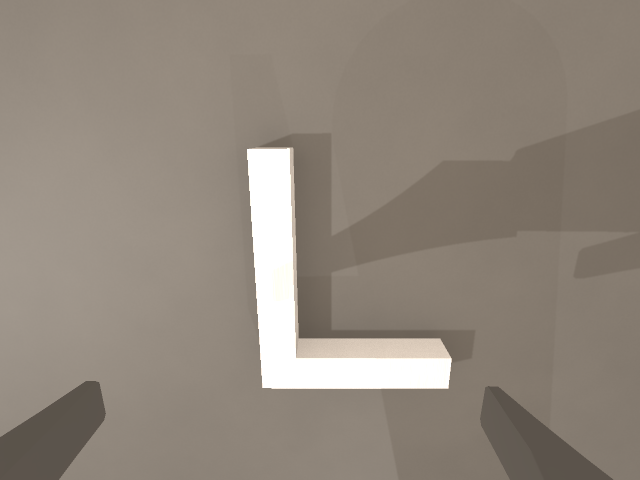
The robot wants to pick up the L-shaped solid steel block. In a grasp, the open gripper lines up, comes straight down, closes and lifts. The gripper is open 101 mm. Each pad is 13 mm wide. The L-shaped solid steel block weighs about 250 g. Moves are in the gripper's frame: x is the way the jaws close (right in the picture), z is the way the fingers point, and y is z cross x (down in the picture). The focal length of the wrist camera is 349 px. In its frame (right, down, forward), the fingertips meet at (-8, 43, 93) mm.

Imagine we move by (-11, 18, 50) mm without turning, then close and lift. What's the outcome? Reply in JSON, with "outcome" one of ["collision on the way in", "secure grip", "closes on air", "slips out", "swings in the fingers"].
{"outcome": "collision on the way in"}
